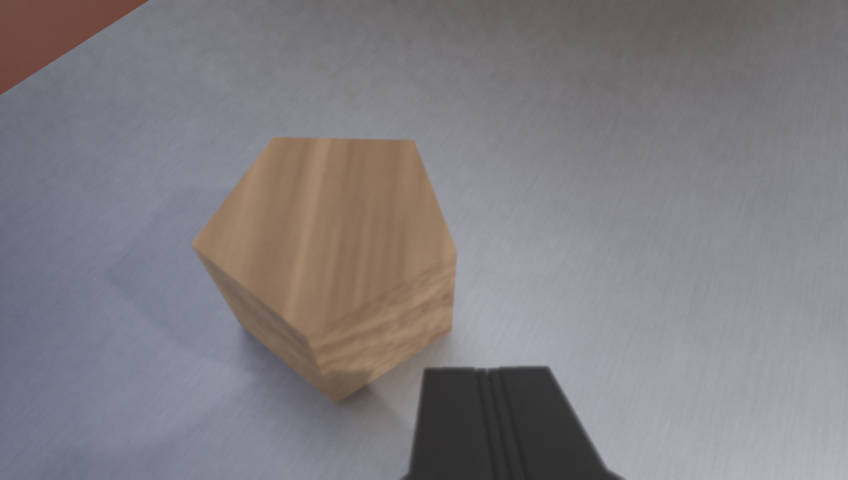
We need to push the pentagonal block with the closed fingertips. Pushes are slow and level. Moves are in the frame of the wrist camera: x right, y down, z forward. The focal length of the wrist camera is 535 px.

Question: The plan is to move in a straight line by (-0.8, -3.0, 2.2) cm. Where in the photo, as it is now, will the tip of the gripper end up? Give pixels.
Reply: (435, 242)

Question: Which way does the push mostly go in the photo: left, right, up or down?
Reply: up

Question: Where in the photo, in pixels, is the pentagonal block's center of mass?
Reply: (340, 260)

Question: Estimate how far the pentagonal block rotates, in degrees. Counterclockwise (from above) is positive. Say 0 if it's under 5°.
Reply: 26

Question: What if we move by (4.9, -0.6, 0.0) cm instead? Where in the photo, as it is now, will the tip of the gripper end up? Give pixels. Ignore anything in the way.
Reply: (771, 379)

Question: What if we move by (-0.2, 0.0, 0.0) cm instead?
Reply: (475, 416)
